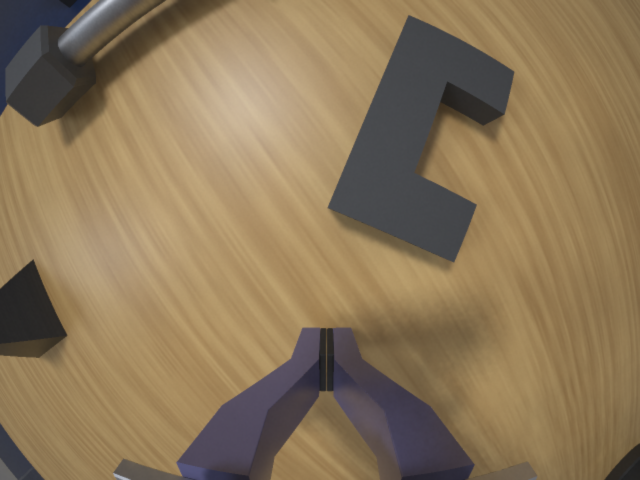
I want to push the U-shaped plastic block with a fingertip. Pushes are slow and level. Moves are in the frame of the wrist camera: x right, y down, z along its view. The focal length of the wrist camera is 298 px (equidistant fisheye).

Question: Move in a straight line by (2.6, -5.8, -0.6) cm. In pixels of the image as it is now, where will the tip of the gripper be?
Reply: (393, 202)

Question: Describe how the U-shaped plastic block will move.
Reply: It slides along with almost no turn.

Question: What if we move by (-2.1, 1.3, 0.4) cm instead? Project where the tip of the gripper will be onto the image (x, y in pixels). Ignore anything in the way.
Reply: (278, 367)
